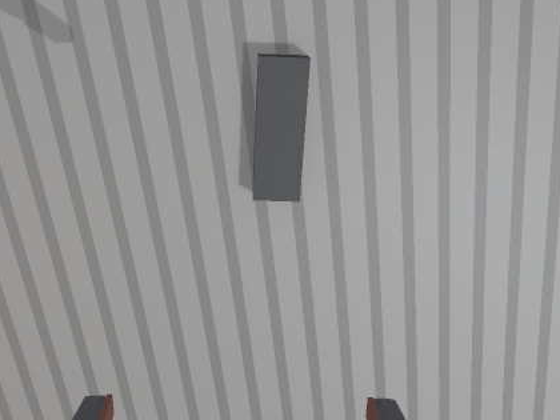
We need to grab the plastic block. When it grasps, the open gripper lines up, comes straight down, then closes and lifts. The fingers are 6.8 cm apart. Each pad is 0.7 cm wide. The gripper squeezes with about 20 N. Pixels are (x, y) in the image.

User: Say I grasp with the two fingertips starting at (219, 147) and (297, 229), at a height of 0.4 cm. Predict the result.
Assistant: It slips out as the fingers close.
